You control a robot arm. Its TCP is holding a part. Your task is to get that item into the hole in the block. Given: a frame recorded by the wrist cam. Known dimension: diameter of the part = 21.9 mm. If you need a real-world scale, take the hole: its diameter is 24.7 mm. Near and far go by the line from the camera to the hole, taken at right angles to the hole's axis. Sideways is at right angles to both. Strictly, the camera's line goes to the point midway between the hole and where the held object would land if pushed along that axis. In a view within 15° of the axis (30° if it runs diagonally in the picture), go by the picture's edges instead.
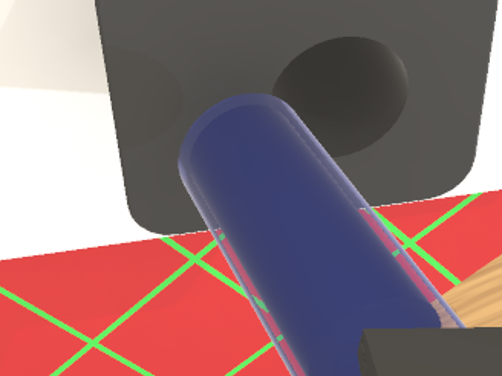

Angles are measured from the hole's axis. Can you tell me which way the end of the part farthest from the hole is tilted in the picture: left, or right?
Right
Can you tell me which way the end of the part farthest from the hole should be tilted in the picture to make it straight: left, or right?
Left
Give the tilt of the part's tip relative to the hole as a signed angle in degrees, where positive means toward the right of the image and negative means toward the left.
-11°
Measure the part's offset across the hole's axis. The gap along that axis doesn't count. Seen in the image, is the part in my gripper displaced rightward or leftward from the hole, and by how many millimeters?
Leftward, 18.6 mm
